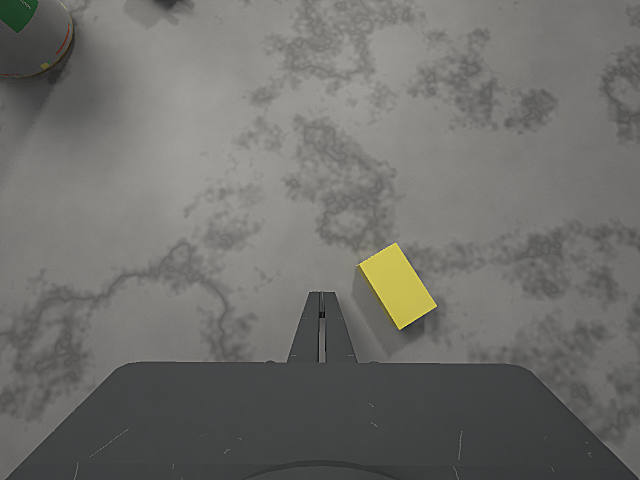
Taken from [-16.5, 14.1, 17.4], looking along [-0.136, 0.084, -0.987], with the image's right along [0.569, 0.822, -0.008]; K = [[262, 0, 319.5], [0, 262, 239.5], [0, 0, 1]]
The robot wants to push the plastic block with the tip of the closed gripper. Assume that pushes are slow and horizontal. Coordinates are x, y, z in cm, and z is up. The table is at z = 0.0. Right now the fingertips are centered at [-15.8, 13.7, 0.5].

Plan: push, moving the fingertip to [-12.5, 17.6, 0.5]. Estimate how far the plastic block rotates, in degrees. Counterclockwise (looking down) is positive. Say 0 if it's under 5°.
37

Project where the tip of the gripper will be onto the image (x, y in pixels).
[403, 302]

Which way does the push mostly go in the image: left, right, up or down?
right
